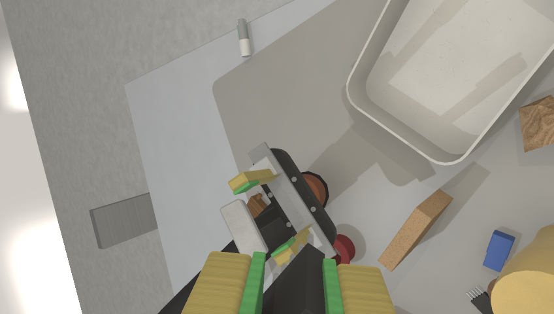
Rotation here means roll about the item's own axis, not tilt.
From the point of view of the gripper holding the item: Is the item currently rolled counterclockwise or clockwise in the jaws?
clockwise

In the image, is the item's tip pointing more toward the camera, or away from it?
away

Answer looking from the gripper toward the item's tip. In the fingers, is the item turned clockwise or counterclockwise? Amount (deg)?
31° clockwise
